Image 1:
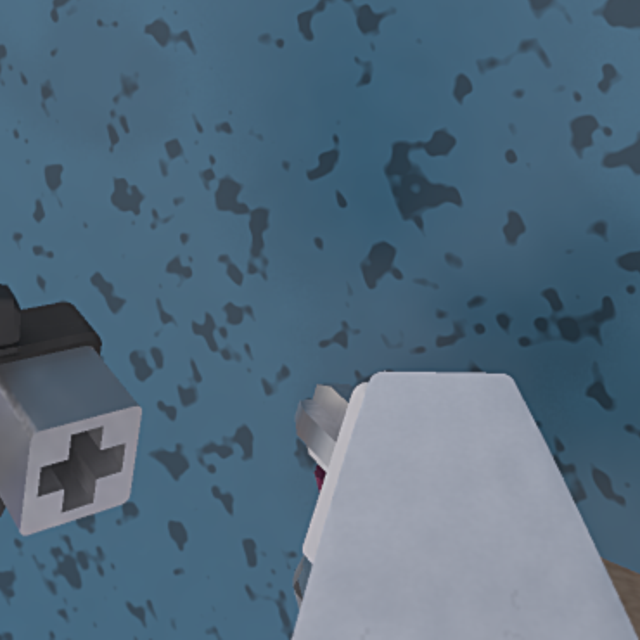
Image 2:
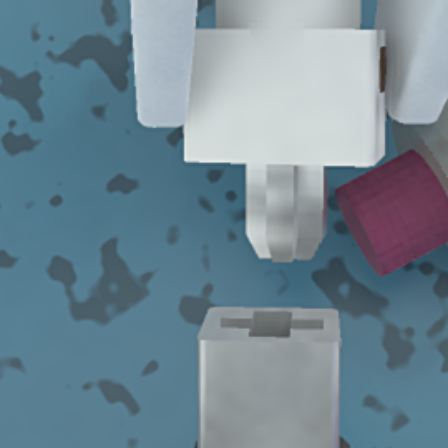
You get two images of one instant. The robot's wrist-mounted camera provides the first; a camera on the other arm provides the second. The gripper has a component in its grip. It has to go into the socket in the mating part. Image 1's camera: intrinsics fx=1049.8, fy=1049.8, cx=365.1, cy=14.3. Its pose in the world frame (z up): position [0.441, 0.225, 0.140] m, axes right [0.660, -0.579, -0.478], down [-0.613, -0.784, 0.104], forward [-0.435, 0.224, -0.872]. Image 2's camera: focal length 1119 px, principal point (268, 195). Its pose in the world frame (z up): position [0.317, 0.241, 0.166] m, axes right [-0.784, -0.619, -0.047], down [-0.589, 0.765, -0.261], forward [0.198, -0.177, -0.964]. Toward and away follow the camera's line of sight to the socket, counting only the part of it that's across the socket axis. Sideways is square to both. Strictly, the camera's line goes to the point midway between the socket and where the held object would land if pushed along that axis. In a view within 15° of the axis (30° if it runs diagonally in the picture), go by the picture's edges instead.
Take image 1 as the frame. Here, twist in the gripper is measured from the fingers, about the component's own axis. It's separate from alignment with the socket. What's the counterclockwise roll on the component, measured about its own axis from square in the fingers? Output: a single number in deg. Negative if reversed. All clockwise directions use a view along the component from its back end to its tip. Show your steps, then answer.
Across its tip, its midline runs from (309, 428) to (323, 383)
Square in the fingers, that would run from (316, 426) to (316, 385)
So it's rolled about 20° clockwise
So: -20
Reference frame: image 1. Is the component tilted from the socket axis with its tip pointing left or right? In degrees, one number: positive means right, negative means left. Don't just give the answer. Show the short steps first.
Tip at (316, 406)
10 mm back along its center line: (359, 448)
If it were straight, that would be at (360, 448)
The difference has a component of 0.5 px left
At about 7.86 px/mm, that's 0.5 / 7.86 = 0.1 mm
Its back end leans asin(0.1 / 10) = 1° that way, so its tip points right
So: +1
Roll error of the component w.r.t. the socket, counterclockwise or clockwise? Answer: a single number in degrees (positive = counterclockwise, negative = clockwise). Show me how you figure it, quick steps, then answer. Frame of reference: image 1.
Across its tip, its midline runs from (309, 428) to (323, 383)
Matched to the socket, that would run from (312, 428) to (320, 384)
So it's rolled about 9° clockwise
So: -9
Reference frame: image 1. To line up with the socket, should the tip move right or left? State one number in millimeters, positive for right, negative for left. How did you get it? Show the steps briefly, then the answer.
Tip at (316, 406), socket at (82, 469)
Gap along the axis ≈ 0.4 mm
Pushed straight in, it lands at (315, 404)
Its miss has a component of 217.8 px right
Scale that way ≈ 8.3 px/mm
Offset = 217.8 / 8.3 = 26.2 mm
So: -26.2
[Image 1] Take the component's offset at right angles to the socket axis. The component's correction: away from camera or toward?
Toward the camera.
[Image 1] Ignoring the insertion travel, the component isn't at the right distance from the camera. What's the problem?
It's too far from the camera.
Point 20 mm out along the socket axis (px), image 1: (160, 584)
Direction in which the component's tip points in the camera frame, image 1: [-0.60, -0.28, 0.75]
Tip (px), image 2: (286, 256)
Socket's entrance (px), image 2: (271, 323)
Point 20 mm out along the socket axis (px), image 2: (272, 127)
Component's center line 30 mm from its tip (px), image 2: (287, 27)
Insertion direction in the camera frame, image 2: [0.00, 0.99, 0.13]
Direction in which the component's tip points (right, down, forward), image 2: [0.00, 0.99, 0.14]
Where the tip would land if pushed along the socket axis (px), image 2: (286, 259)
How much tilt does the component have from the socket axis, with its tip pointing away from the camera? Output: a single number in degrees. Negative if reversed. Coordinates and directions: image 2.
+1
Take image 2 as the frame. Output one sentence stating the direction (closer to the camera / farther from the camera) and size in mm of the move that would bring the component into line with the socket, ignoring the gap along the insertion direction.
Move it 34.3 mm closer to the camera.
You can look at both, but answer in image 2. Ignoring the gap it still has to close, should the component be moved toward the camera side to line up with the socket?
Yes
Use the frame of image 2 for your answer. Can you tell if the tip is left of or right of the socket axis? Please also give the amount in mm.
Right, 1.7 mm
